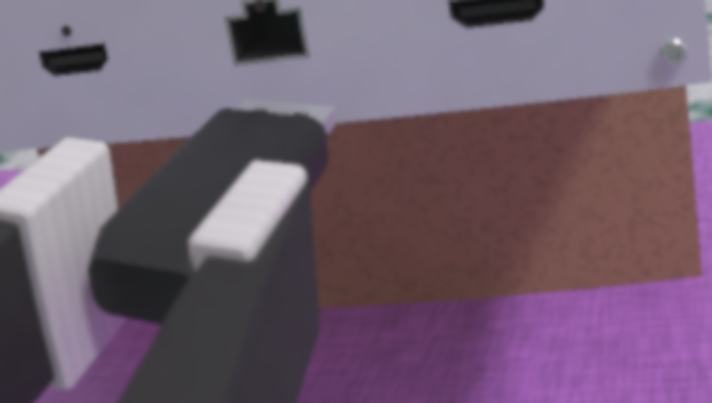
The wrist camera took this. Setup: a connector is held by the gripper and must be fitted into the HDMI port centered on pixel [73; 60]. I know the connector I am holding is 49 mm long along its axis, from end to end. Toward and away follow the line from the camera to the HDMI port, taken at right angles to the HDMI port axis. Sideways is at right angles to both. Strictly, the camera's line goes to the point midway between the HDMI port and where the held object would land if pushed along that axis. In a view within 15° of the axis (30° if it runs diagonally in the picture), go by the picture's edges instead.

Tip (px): (290, 116)
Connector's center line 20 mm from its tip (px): (242, 174)
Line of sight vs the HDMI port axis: 35 degrees
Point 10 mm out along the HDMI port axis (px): (43, 77)
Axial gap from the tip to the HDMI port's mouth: 8.9 mm
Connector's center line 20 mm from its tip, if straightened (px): (243, 166)
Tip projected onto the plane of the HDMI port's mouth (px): (307, 97)
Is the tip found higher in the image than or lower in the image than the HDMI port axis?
Lower
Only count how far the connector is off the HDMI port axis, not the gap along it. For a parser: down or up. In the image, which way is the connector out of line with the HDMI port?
down
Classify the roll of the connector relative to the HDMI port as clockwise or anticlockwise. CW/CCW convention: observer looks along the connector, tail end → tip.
Clockwise
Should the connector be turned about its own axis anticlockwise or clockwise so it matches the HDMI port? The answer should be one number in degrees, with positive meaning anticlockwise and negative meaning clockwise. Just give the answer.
11
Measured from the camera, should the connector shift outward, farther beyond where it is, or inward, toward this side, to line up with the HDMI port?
Outward
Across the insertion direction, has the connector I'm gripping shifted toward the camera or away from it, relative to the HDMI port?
It has shifted toward the camera.
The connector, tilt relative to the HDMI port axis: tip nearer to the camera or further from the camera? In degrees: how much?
3 degrees nearer
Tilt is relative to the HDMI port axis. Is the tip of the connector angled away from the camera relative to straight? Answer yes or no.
no
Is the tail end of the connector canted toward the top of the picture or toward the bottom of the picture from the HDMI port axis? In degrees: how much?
2 degrees down
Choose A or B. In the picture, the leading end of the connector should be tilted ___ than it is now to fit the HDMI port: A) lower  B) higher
A
